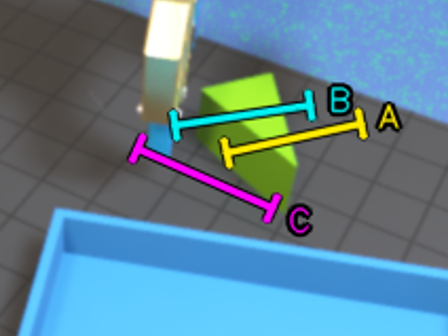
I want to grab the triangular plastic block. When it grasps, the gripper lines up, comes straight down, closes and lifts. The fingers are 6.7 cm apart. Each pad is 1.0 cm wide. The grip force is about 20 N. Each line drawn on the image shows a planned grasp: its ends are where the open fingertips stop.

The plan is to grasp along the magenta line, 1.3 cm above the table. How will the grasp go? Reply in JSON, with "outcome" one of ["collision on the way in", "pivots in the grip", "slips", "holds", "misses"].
{"outcome": "misses"}
